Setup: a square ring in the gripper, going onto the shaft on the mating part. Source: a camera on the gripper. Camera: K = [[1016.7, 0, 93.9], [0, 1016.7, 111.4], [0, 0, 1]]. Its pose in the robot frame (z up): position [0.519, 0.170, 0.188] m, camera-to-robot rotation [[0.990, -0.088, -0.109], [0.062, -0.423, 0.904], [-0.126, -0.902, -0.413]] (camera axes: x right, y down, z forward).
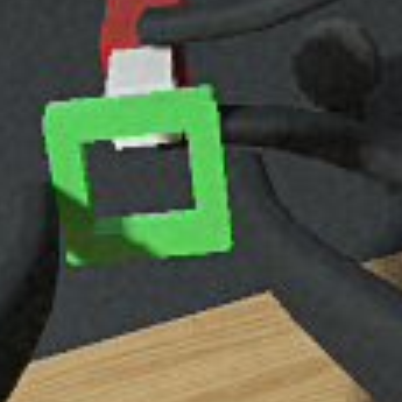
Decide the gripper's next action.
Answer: It's lined up and straight, so push it straight on.

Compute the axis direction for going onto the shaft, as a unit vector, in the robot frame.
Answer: [0.00, 1.00, -0.02]

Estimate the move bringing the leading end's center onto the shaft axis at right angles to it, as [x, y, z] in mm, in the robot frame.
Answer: [0.0, 0.0, -0.6]

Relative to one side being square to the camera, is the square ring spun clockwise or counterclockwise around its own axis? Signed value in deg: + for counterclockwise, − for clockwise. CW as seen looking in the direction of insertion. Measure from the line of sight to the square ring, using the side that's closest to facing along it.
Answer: 10
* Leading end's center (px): [140, 169]
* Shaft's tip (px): [143, 115]
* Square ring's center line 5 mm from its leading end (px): [139, 180]
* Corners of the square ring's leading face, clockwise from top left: [45, 102], [214, 84], [230, 232], [71, 247]
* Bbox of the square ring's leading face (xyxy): [45, 84, 230, 247]
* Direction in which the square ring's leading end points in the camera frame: [0.07, -0.41, 0.91]
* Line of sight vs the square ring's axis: 27 degrees
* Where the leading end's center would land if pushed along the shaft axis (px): [142, 113]
